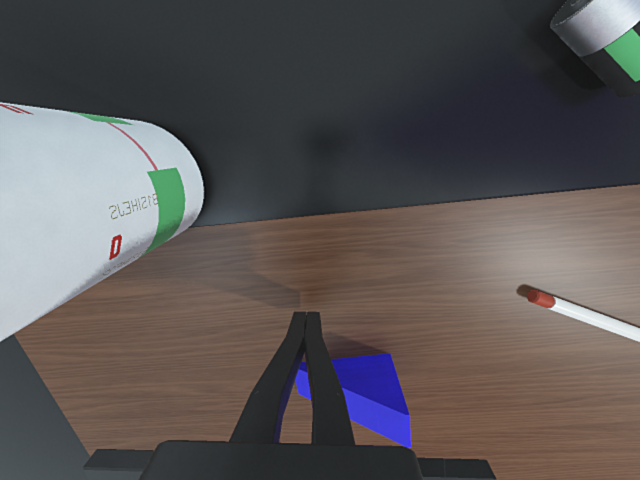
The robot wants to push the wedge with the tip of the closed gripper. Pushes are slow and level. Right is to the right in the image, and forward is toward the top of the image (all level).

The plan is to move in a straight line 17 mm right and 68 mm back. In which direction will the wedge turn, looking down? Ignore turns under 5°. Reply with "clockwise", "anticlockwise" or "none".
anticlockwise

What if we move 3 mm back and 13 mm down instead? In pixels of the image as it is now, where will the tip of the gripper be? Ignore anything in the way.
[308, 311]

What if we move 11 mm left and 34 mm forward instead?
[288, 273]
